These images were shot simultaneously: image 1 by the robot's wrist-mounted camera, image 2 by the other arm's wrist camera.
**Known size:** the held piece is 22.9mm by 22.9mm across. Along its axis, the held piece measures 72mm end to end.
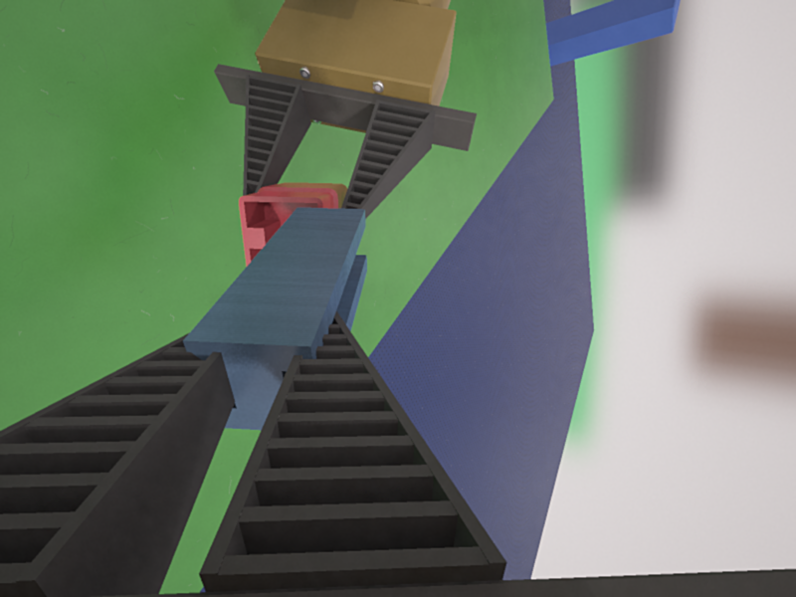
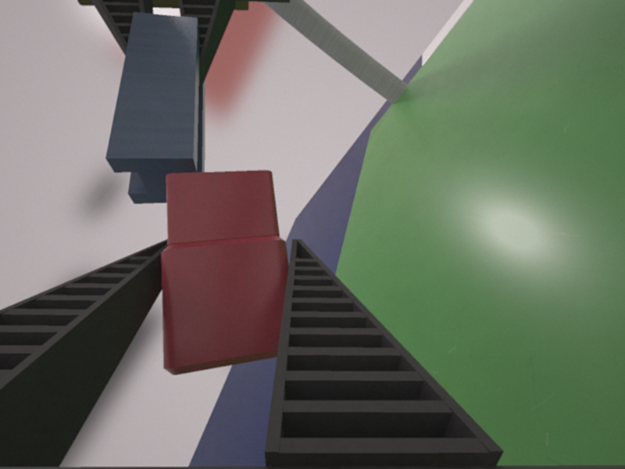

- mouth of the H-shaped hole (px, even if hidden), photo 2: (224, 192)
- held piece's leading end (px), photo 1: (333, 240)
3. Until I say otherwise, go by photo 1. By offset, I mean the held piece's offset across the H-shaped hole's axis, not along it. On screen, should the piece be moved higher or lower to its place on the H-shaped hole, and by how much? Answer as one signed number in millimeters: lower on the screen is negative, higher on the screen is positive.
-0.6 mm
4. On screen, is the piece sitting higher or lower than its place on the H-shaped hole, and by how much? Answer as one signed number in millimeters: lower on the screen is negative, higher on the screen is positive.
+0.6 mm
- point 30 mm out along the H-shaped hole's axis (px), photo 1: (251, 260)
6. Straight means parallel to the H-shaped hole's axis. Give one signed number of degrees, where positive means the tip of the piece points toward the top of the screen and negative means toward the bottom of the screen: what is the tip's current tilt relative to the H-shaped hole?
12
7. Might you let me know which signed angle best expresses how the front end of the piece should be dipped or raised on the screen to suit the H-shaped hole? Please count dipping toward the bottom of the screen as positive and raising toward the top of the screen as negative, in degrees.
+12°
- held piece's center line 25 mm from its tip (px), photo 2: (166, 125)
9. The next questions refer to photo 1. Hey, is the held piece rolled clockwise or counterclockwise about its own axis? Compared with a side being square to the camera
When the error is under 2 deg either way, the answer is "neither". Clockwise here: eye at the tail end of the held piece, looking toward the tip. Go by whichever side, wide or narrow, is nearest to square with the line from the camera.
counterclockwise
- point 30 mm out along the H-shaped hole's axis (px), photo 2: (218, 114)
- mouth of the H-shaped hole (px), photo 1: (283, 239)
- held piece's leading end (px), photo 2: (161, 182)
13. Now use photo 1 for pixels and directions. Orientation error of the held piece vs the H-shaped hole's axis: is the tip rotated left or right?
right
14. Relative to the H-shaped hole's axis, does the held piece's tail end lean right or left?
left
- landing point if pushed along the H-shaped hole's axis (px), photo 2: (161, 194)
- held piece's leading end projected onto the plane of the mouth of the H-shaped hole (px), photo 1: (335, 237)
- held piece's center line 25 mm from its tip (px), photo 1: (316, 273)
